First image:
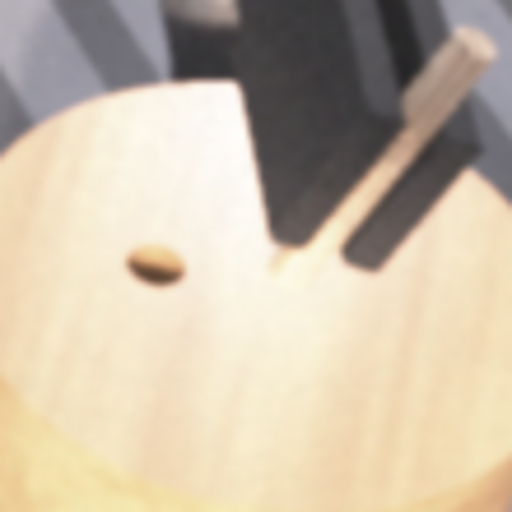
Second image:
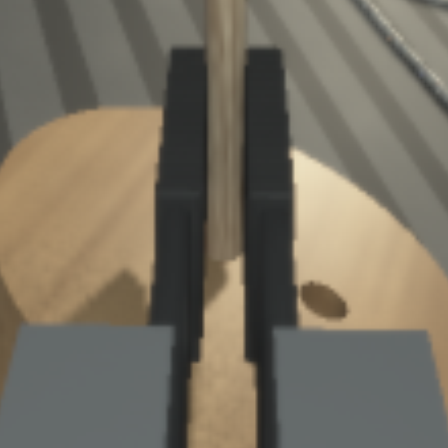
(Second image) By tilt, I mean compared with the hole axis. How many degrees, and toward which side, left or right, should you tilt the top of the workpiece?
19 degrees, right

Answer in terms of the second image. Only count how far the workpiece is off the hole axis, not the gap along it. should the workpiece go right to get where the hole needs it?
yes

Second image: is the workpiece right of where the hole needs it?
no

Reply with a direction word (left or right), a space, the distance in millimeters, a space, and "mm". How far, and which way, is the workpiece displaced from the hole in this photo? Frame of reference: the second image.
left 14.8 mm
